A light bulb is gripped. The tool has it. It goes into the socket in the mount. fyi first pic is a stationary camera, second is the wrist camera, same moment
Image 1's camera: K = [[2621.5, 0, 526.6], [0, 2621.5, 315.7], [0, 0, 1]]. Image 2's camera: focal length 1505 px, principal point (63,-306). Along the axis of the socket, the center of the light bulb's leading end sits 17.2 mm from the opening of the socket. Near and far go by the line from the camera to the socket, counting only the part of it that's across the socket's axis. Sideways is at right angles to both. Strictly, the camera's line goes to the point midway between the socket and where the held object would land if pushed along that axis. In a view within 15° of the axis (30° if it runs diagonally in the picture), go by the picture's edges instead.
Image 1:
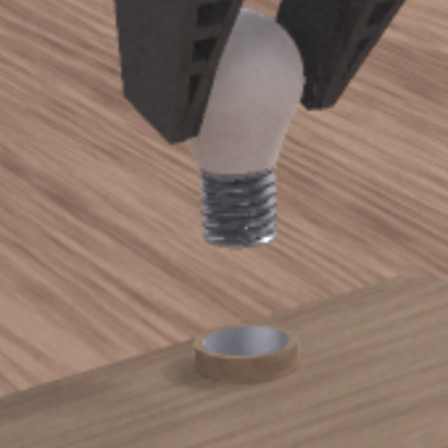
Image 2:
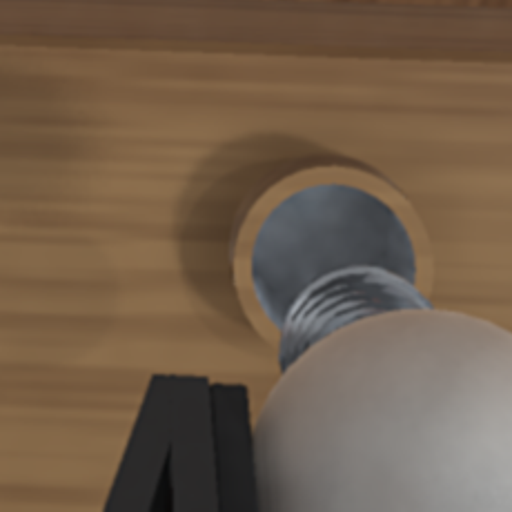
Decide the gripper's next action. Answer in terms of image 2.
Move the light bulb 0.7 mm to the right. Then guide it straight in.
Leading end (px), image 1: (239,237)
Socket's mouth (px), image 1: (246,340)
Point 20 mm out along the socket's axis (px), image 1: (241,219)
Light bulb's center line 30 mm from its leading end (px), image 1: (231,48)
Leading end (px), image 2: (360,347)
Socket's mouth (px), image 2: (333,267)
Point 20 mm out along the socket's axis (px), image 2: (376,359)
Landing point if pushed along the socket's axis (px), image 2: (325,269)
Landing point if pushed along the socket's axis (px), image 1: (244,342)
